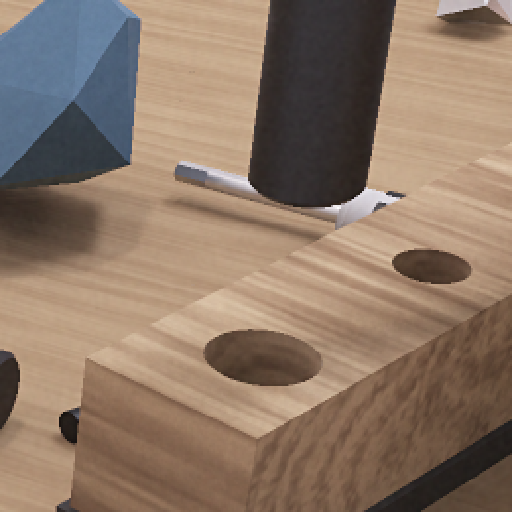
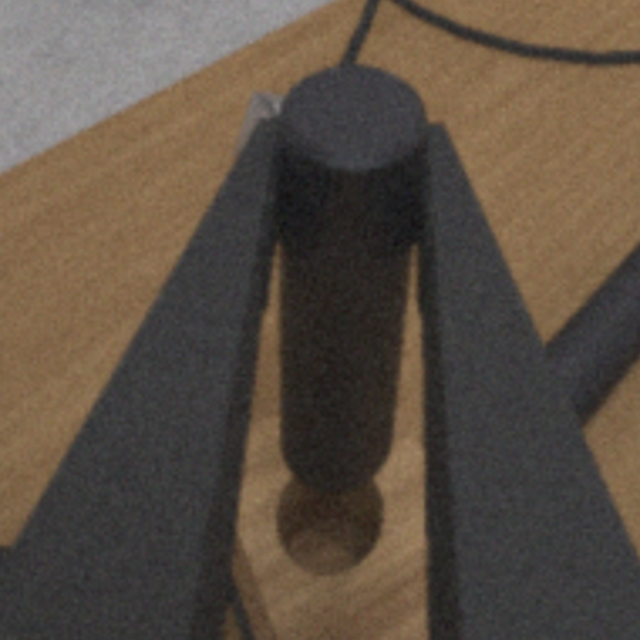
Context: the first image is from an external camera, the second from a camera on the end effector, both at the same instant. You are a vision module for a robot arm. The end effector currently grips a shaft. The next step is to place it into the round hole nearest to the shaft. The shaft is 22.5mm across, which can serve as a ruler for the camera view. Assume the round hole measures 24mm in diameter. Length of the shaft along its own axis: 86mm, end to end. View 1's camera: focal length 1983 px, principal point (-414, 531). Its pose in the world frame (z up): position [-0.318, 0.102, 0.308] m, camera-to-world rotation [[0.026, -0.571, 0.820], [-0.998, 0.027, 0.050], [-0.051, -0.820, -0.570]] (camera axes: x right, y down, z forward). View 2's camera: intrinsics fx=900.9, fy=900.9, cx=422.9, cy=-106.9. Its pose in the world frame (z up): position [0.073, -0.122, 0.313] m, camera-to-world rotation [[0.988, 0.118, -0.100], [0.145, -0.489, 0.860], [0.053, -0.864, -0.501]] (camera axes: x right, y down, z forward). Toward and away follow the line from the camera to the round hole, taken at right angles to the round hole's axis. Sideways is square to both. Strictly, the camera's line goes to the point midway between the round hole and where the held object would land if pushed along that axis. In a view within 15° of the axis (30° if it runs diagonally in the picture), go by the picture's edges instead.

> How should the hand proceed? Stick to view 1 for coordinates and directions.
Shift the shaft 2.9 mm to the left and 3.2 mm nearer to the camera. Then guide it straight in.
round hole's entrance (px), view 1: (262, 357)
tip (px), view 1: (306, 186)
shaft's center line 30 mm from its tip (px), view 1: (326, 42)
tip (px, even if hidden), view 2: (336, 436)
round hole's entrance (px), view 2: (330, 513)
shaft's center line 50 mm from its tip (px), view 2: (345, 267)
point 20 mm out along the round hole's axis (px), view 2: (330, 464)
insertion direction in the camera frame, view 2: [-0.05, 0.86, 0.50]
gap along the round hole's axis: 37.9 mm
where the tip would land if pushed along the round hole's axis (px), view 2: (335, 533)
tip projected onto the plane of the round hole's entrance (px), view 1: (278, 351)
